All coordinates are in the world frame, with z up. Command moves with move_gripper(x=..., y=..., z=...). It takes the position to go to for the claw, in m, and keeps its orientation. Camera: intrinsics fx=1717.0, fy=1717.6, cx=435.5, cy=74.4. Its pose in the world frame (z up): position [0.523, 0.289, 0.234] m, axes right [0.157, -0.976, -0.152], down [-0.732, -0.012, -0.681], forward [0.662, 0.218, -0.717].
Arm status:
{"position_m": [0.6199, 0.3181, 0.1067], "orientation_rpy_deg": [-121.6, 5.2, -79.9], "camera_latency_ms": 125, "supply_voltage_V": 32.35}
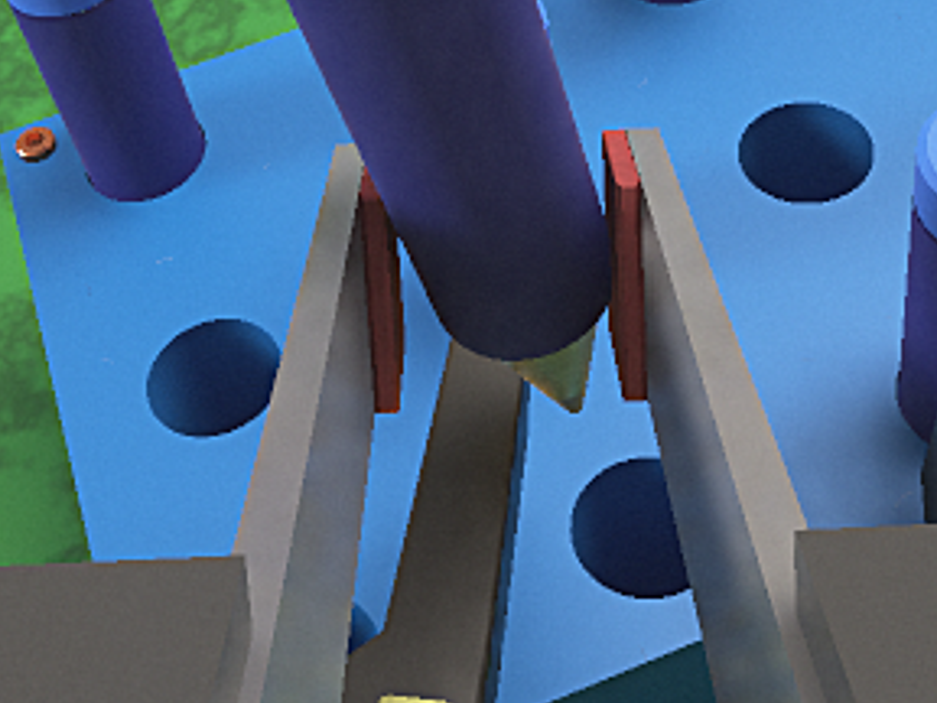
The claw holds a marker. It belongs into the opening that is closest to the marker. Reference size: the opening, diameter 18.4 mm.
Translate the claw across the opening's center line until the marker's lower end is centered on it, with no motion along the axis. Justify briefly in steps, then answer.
Now at [0.6199, 0.3181, 0.1067]
Move by [0.0034, -0.0054, 0.0000]
x: 0.6199 + 0.0034 = 0.6233
y: 0.3181 - 0.0054 = 0.3127
z: 0.1067 + 0.0000 = 0.1067
=> move_gripper(x=0.6233, y=0.3127, z=0.1067)
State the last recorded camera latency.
125 ms
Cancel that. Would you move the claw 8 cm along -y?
move_gripper(x=0.6199, y=0.2381, z=0.1067)
